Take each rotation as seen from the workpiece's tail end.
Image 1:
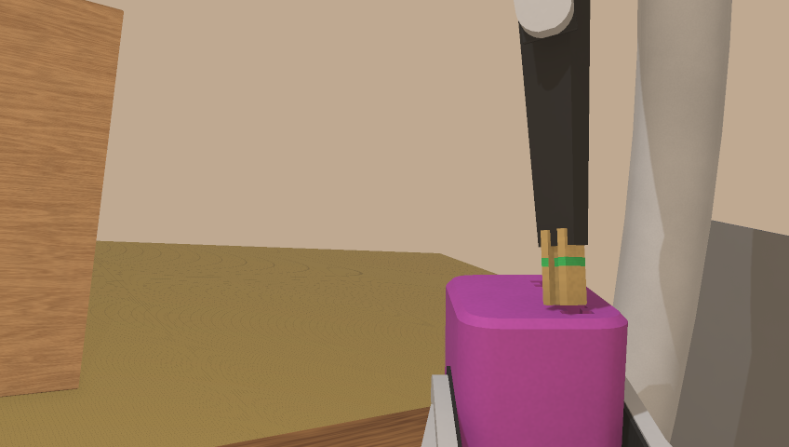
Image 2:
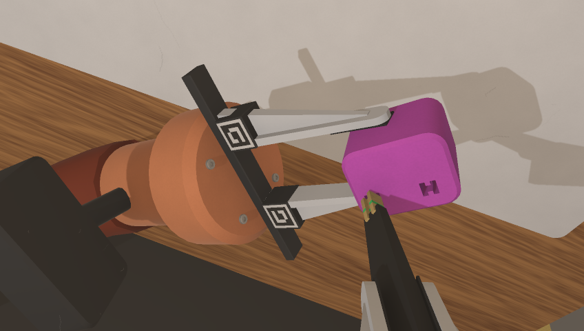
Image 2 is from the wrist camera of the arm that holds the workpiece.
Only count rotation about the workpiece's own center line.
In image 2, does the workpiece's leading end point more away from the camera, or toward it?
Away
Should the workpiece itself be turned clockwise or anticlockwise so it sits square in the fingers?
Anticlockwise
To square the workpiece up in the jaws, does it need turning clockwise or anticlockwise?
Anticlockwise
